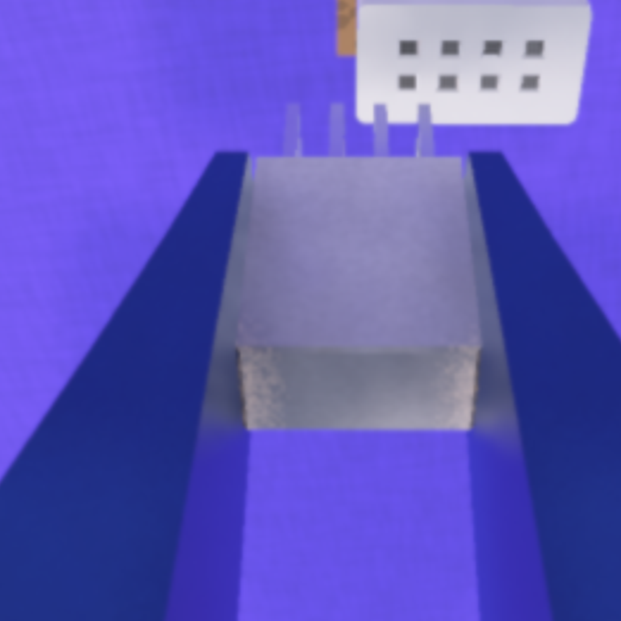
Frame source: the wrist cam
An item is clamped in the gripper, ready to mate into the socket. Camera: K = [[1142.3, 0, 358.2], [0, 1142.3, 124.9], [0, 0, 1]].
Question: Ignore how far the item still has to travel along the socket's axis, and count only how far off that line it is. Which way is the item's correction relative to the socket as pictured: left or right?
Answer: Right
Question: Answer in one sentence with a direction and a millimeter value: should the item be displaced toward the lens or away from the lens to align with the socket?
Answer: It should be displaced 1.3 mm toward the lens.
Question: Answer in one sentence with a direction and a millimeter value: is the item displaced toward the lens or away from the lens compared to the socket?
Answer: It is displaced 1.3 mm away from the lens.
